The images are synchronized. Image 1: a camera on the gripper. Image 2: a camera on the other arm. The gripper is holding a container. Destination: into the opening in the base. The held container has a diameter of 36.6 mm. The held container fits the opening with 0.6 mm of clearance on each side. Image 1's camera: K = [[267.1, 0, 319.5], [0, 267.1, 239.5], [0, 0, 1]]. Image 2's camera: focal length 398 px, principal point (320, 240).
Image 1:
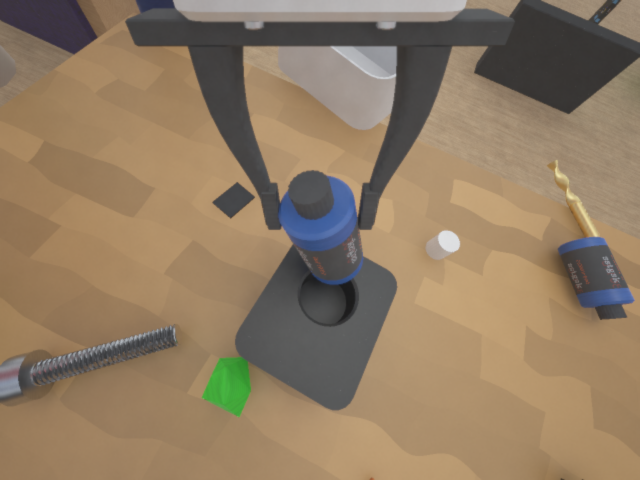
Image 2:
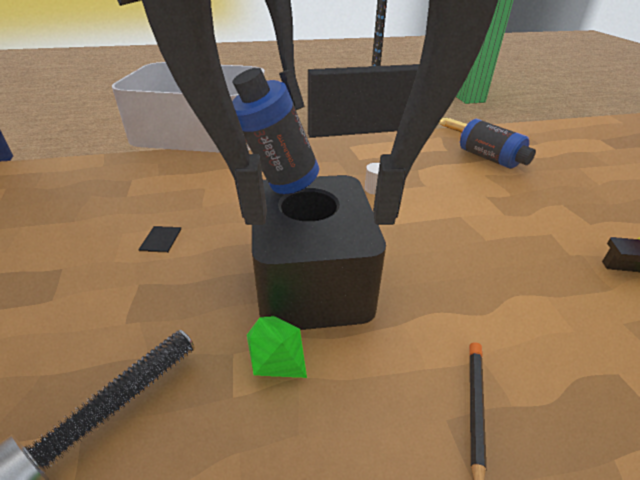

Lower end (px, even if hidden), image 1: (335, 259)
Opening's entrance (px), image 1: (328, 293)
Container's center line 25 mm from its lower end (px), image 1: (329, 242)
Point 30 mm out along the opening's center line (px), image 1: (338, 283)
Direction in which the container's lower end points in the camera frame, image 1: [0.20, 0.46, 0.86]
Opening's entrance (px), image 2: (309, 203)
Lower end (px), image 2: (295, 178)
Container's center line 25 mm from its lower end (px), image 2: (281, 148)
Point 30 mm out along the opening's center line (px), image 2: (308, 163)
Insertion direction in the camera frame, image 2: [-0.01, 0.79, 0.62]
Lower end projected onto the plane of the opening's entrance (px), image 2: (295, 188)
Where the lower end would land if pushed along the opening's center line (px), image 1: (333, 262)
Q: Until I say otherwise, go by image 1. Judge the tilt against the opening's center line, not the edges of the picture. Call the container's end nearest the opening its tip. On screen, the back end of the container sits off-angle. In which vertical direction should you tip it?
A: Down
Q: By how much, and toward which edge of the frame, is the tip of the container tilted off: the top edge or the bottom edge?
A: 6° toward the bottom edge
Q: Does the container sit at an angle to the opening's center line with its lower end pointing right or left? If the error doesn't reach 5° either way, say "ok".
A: Right
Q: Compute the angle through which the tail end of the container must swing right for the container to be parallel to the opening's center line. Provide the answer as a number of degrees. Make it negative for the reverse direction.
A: 20
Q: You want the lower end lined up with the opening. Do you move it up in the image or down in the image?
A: Down
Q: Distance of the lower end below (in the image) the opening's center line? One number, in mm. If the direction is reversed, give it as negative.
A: -21.6
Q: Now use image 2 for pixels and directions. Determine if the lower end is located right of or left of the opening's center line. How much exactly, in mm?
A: 8.9 mm left
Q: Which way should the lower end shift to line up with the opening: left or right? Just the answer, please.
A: Right
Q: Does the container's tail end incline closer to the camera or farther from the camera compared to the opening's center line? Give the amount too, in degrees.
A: 6° closer
